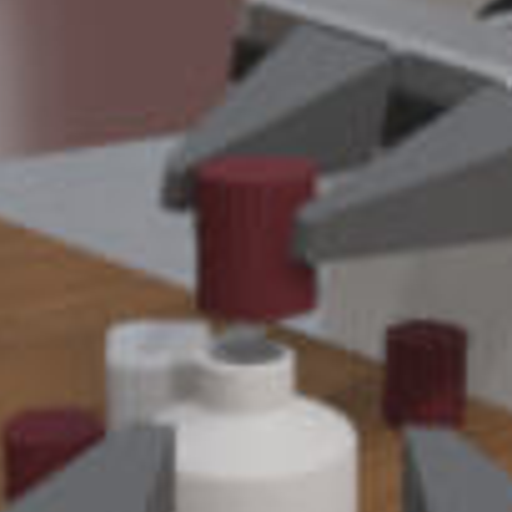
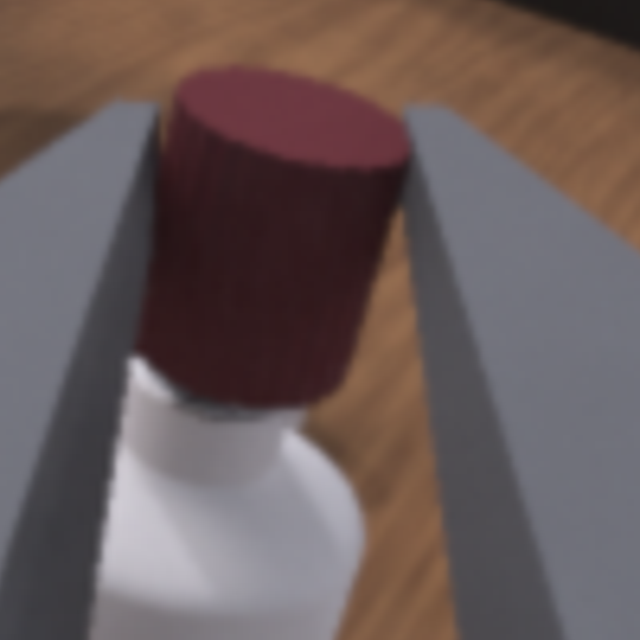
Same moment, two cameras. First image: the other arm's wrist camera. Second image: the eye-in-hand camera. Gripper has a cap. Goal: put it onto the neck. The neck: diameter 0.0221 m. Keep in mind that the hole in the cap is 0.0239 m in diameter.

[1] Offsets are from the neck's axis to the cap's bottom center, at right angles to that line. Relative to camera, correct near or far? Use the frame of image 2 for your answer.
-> Far
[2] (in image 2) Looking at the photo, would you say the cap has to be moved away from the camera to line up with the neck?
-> Yes
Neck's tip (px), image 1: (245, 353)
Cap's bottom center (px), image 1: (257, 303)
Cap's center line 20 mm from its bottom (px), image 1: (256, 218)
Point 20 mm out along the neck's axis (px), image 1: (243, 268)
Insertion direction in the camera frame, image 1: [-0.01, 0.94, 0.35]
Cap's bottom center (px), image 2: (236, 345)
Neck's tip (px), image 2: (214, 372)
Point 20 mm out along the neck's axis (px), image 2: (248, 238)
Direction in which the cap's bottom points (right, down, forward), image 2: [-0.25, 0.92, 0.31]
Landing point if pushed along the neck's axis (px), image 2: (220, 407)
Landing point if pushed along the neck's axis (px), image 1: (258, 342)
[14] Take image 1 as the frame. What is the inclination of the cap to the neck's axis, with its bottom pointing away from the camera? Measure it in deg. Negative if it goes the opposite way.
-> 0
